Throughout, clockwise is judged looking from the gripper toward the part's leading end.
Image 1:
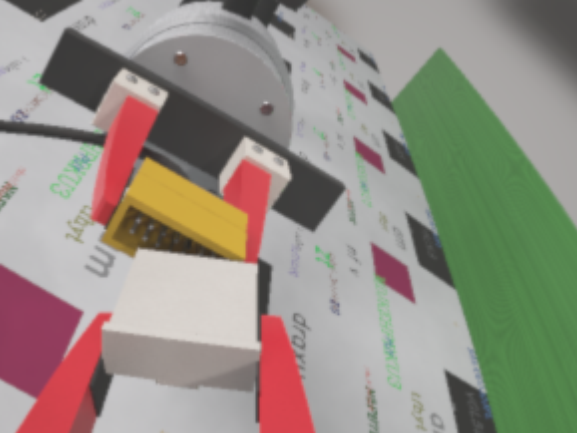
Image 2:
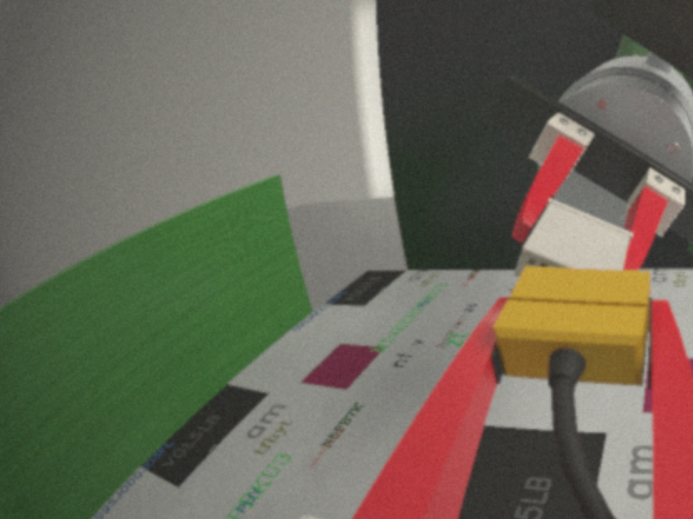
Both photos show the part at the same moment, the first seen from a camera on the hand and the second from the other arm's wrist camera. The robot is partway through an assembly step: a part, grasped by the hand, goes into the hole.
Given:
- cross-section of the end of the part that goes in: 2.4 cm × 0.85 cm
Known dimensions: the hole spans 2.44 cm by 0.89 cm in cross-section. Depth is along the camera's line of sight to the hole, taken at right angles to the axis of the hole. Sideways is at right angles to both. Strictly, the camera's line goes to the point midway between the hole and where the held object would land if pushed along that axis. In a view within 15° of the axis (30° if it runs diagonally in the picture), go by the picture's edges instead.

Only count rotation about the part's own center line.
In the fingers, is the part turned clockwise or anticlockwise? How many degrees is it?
Clockwise, 8°

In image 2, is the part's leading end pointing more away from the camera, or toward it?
Toward
